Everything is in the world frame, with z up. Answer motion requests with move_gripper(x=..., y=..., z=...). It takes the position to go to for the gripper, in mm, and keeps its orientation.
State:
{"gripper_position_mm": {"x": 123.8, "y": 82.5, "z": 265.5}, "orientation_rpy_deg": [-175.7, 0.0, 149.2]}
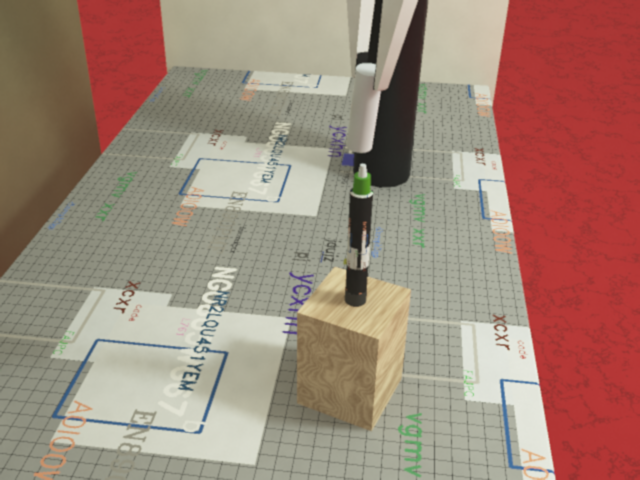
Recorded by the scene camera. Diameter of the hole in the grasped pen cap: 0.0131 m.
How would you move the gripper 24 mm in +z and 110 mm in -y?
move_gripper(x=123.8, y=-27.5, z=289.5)
